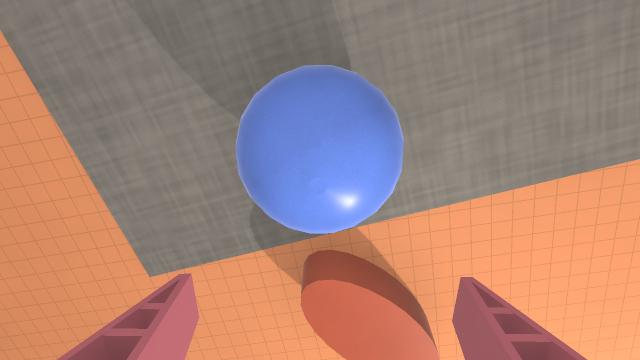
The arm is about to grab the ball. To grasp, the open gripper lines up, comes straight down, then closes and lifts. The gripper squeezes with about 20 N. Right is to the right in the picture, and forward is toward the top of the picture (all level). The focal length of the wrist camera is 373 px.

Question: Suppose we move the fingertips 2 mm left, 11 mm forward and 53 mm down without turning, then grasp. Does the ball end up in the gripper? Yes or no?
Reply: No
